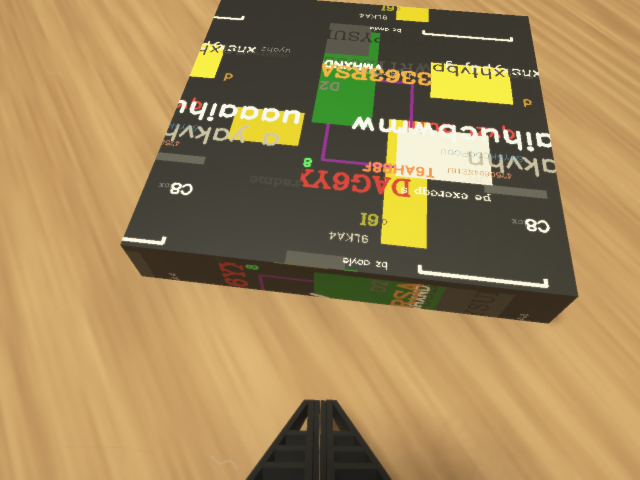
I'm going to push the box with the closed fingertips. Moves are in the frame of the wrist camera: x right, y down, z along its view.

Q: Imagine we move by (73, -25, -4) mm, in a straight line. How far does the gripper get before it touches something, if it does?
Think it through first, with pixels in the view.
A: Path of the gripper's tip: (320, 405) to (583, 321)
Height above the table: 18 mm to 35 mm
Nothing is in the way.
Answer: All the way
